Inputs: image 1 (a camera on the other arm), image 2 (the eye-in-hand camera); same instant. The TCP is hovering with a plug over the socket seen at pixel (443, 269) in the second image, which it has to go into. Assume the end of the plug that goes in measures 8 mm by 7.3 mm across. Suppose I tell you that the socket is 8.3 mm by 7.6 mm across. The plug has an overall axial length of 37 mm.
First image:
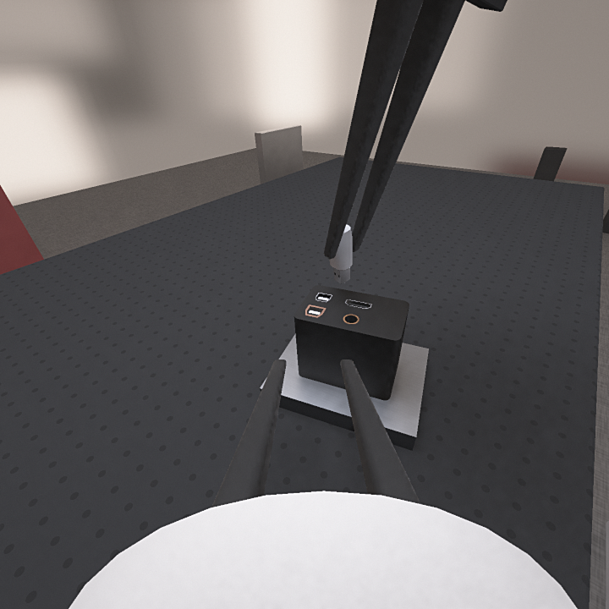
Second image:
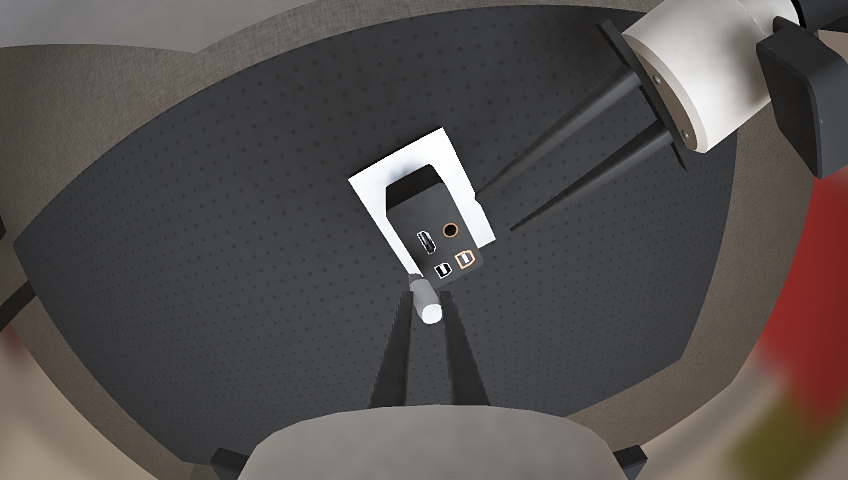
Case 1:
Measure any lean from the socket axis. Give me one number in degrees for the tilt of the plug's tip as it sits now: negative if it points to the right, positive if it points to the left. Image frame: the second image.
+9°

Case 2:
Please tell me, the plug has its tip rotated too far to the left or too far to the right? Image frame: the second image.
Too far to the left.

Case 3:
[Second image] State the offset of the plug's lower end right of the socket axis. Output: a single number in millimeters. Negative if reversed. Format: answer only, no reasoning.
-18.0

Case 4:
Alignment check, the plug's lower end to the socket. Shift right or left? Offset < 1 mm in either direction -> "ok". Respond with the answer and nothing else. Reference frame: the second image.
Right

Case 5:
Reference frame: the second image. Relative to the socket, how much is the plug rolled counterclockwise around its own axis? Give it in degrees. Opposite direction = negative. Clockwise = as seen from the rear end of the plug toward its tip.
-28

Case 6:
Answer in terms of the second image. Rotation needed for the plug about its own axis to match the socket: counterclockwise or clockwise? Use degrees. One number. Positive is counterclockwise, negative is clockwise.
28

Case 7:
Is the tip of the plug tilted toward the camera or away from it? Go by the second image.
away

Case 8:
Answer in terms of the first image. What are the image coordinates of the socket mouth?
(323, 297)

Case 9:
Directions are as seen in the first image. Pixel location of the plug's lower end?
(341, 279)

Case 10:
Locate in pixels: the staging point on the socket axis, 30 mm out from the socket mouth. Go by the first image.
(322, 252)

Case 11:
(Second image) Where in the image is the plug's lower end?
(414, 279)

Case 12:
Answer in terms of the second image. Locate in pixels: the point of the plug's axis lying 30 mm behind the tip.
(428, 306)

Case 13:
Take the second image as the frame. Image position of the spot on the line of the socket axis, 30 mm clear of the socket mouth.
(453, 299)

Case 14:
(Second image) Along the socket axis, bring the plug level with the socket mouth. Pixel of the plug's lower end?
(414, 275)

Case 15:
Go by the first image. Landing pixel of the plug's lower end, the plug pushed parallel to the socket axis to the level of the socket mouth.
(341, 285)
